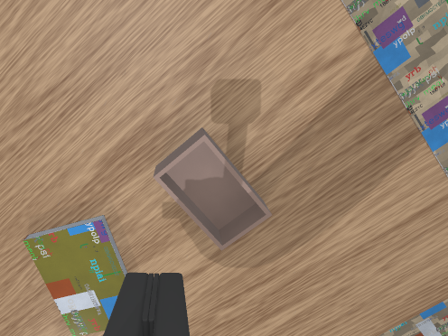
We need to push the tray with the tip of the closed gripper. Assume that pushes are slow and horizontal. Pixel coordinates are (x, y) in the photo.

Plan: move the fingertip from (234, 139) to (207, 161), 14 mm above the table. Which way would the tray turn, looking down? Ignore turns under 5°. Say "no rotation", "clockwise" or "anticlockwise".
anticlockwise
